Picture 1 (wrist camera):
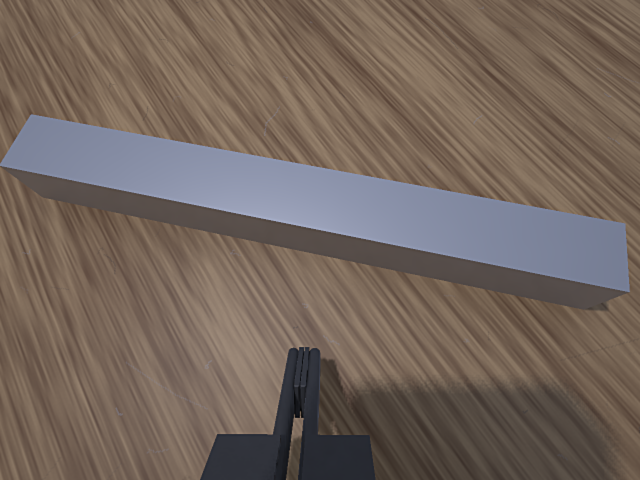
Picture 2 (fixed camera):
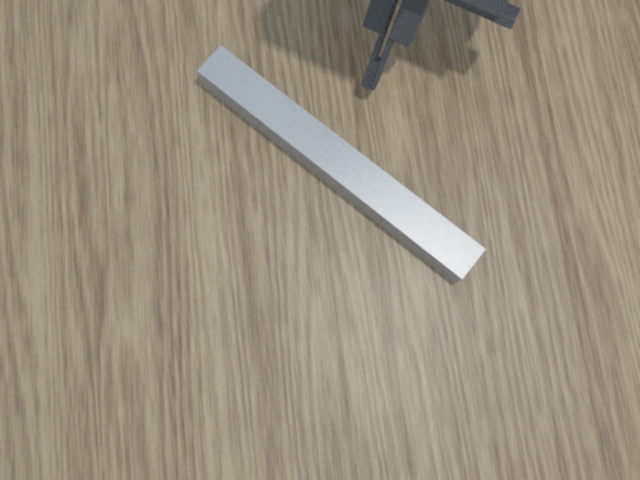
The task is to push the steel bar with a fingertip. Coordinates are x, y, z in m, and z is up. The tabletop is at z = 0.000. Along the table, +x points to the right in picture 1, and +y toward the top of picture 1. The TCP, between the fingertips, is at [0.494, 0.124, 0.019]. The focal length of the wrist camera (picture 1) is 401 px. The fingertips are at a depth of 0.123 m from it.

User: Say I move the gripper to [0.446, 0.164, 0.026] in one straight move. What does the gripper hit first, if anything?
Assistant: Nothing
